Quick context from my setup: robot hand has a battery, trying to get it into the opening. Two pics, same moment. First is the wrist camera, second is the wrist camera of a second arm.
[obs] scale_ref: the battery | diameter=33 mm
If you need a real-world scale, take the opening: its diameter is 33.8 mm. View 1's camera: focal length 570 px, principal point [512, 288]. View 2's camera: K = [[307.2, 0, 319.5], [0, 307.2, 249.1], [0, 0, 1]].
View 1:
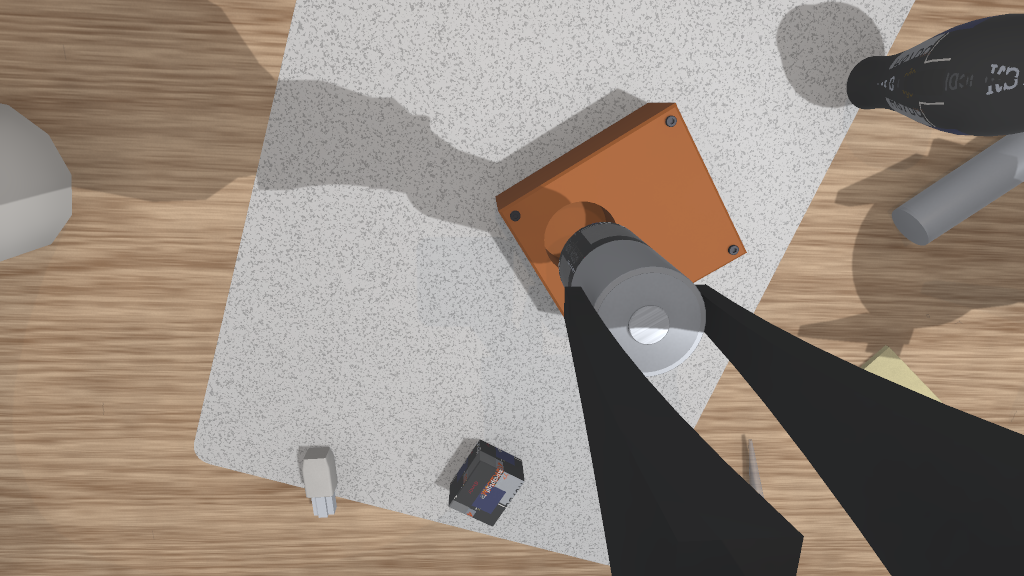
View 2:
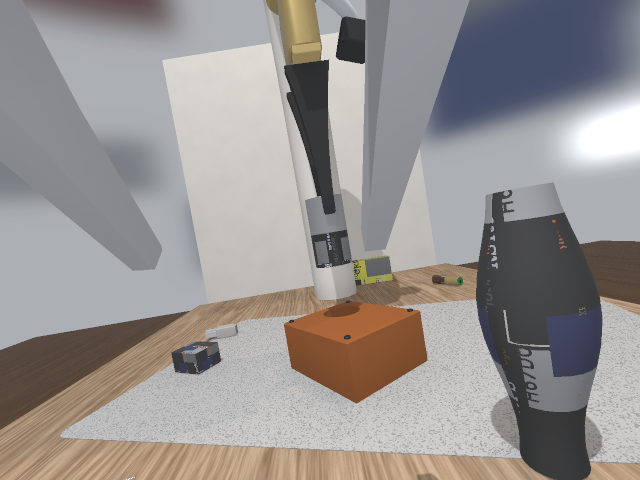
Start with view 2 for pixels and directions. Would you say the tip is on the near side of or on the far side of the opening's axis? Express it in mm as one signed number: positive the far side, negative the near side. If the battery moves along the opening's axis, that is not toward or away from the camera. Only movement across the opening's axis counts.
-0.1
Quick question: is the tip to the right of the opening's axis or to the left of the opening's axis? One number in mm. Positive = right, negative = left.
0.1
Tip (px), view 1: [601, 264]
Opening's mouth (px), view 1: [581, 238]
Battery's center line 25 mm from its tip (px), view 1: [617, 284]
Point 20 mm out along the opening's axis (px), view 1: [589, 249]
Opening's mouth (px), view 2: [341, 311]
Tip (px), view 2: [334, 264]
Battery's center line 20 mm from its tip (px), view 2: [330, 242]
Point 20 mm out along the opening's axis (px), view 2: [338, 289]
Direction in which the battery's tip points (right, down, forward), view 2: [0.16, 0.98, 0.06]
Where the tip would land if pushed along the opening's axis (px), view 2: [341, 311]
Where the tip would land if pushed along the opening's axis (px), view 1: [581, 238]
